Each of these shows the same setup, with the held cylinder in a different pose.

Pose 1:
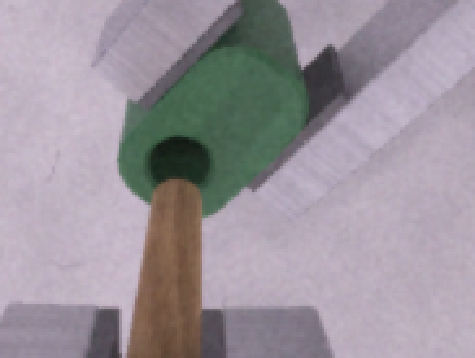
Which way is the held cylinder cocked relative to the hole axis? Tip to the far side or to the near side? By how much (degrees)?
Far side, 13°
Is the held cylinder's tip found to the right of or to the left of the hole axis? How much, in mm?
Left, 0.1 mm
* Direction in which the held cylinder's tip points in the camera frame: [0.01, -0.16, 0.99]

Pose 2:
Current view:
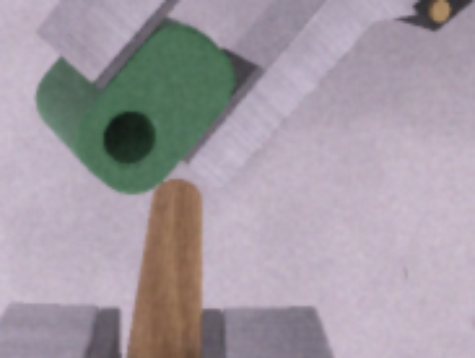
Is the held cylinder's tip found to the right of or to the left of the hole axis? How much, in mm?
Right, 0.4 mm
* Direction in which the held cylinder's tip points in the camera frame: [0.01, -0.16, 0.99]

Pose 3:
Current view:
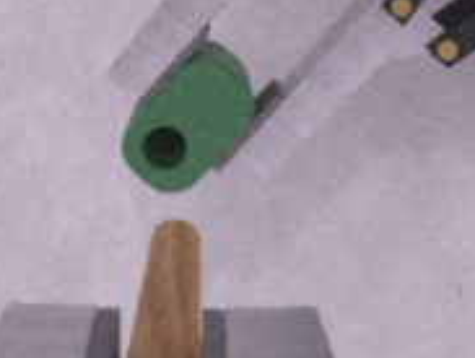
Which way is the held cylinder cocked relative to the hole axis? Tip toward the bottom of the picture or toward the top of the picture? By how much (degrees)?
Down, 5°
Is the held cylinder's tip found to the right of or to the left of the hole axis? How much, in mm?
Right, 4.3 mm
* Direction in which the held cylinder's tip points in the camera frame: [0.01, -0.04, 1.00]

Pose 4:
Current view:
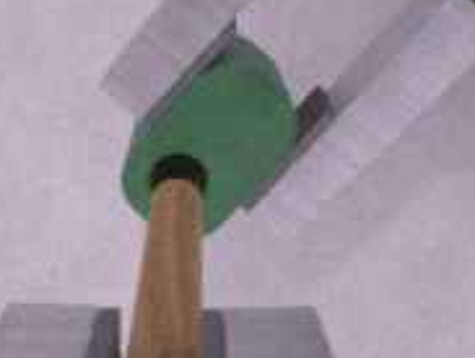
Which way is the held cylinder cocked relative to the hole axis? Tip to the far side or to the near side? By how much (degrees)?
0°
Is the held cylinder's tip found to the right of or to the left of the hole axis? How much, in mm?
0.0 mm
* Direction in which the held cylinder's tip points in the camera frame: [0.01, -0.16, 0.99]

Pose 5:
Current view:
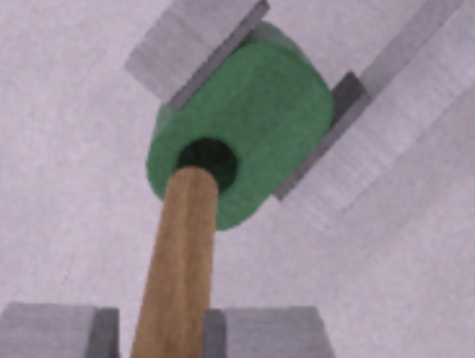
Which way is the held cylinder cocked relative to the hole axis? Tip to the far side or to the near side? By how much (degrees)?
Near side, 4°
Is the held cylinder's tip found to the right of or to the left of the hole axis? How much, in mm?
Left, 2.4 mm
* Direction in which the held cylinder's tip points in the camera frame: [0.05, -0.19, 0.98]

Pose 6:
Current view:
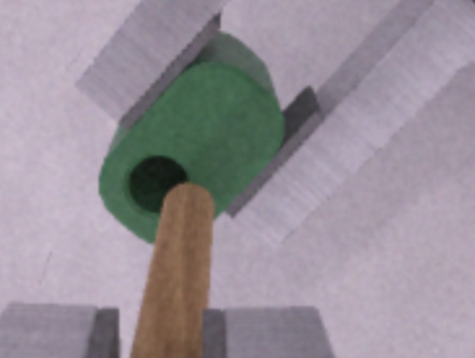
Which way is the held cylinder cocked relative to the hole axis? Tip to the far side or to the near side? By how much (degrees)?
0°
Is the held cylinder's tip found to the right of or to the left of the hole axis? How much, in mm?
Right, 5.4 mm
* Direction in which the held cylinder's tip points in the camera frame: [0.04, -0.15, 0.99]

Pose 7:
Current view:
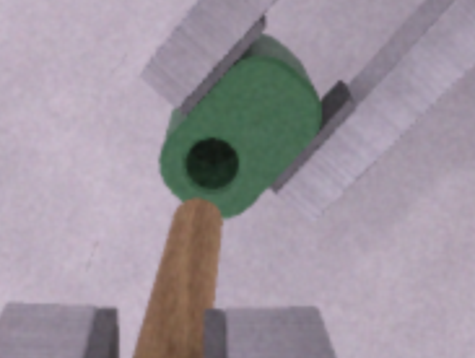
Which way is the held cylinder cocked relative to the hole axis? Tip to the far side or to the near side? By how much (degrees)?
Far side, 2°
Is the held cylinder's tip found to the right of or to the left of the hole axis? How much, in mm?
Left, 1.8 mm
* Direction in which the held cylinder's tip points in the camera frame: [0.06, -0.10, 0.99]

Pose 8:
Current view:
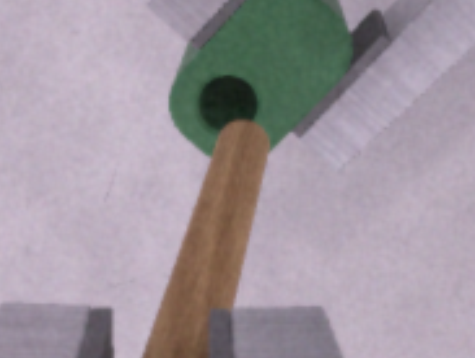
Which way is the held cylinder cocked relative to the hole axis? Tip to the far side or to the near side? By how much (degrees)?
Near side, 6°
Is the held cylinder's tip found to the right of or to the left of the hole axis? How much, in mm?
Right, 3.4 mm
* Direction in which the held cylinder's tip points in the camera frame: [0.17, -0.33, 0.93]
